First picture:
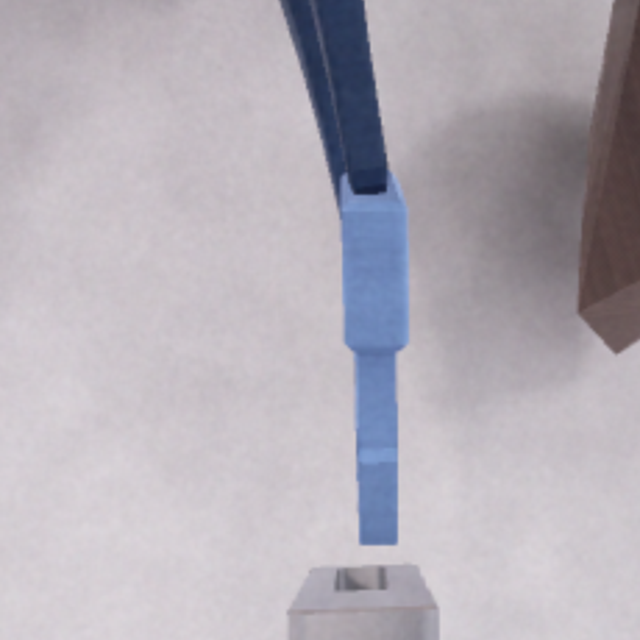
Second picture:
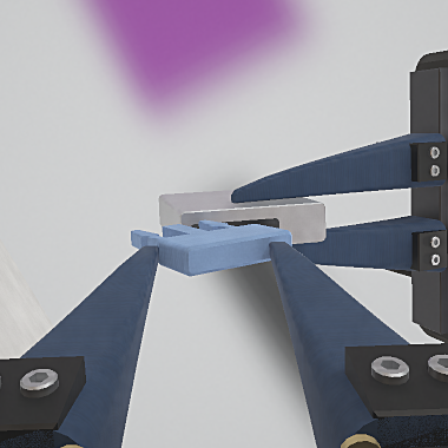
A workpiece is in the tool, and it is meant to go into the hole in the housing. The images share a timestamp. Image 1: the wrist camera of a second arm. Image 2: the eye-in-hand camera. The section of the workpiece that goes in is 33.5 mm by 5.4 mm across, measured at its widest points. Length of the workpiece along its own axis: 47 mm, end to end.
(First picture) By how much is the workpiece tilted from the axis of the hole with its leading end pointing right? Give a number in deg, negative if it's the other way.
-1

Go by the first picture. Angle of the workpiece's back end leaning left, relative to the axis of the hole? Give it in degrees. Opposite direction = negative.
-1

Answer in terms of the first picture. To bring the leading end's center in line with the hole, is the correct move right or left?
Left

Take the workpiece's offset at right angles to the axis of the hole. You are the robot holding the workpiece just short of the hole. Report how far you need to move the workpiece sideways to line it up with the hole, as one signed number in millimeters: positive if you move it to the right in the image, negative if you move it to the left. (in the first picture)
-2 mm

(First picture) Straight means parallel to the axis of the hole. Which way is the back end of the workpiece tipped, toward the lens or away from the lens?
Toward the lens

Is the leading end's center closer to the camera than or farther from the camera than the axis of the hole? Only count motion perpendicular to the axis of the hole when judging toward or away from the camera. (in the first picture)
Farther

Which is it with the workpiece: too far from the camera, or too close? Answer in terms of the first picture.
Too far from the camera, 26 mm.

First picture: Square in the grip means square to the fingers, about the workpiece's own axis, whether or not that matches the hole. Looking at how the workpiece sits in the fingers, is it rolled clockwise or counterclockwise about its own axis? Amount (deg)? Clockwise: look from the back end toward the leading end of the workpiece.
Counterclockwise, 1 deg
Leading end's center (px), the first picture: (376, 507)
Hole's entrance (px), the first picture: (360, 577)
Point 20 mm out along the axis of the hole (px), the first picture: (355, 421)
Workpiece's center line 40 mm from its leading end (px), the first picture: (371, 233)
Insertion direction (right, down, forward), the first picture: [0.03, 1.00, 0.02]
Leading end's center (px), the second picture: (170, 232)
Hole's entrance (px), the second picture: (235, 229)
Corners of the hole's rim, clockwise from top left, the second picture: (190, 224), (279, 217), (279, 234), (191, 242)
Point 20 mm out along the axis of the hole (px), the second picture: (250, 239)
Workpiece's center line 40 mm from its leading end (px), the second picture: (230, 249)
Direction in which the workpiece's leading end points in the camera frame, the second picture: [-0.52, -0.03, 0.85]
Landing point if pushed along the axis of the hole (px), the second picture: (167, 228)
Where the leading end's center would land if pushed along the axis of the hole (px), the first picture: (377, 562)
